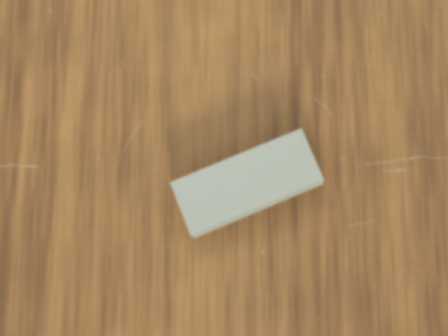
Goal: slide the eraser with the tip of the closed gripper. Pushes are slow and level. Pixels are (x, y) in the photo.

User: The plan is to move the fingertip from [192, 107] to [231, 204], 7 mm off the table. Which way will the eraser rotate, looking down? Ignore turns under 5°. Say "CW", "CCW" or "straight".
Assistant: CCW
